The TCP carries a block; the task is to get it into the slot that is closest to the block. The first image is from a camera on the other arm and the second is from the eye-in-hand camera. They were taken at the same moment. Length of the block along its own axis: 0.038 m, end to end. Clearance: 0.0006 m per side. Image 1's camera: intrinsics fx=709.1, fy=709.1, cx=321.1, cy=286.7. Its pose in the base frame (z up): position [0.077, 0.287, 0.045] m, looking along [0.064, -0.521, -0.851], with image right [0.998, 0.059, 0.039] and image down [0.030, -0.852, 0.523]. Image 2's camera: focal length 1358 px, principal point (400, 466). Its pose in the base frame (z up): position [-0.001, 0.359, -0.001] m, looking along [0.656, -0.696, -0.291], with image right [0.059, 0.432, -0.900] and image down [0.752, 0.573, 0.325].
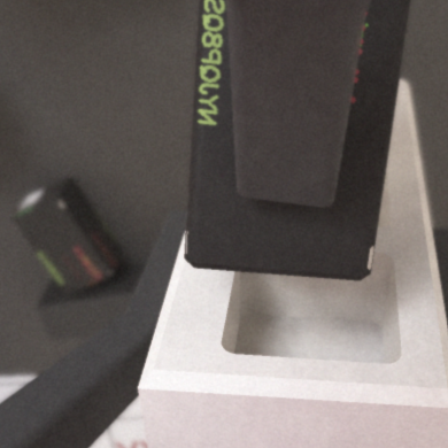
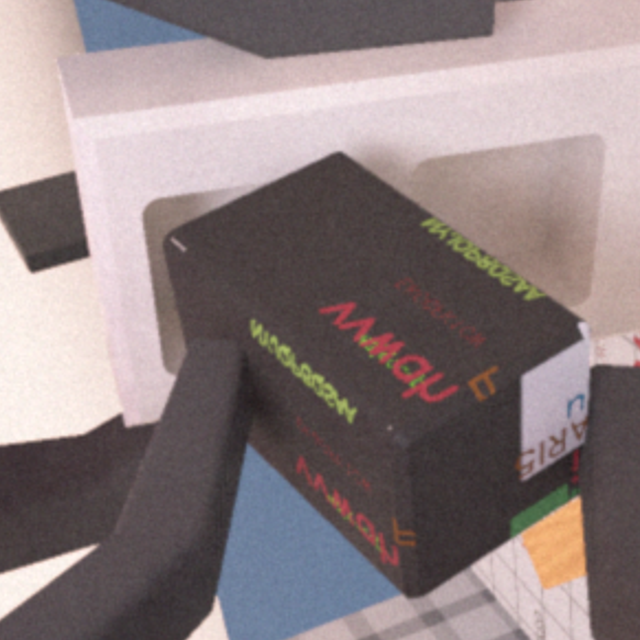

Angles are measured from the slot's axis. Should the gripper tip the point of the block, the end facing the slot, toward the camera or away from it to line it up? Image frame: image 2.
Away from it
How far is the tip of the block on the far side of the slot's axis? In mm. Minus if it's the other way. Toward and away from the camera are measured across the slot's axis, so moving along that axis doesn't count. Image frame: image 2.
-6
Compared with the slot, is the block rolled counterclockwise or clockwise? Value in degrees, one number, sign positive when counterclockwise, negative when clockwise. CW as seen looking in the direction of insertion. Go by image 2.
6
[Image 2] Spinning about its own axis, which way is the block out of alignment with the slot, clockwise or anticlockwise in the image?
It's out anticlockwise.
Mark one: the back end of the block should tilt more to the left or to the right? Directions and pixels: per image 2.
left
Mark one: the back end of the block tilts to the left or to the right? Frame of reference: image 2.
right
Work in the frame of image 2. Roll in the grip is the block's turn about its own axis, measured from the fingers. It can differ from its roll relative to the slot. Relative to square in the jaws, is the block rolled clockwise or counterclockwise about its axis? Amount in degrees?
8 degrees counterclockwise
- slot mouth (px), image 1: (314, 298)
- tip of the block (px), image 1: (274, 249)
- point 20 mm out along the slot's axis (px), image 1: (323, 173)
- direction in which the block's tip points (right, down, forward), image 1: [-0.12, 0.94, 0.33]
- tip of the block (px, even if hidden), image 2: (265, 273)
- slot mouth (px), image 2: (256, 277)
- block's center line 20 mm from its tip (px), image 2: (380, 369)
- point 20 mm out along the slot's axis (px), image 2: (298, 379)
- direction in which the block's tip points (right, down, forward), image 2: [-0.61, -0.54, 0.58]
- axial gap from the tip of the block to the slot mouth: 8 mm
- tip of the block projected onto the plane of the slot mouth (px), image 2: (248, 234)
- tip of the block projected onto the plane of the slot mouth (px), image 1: (273, 298)
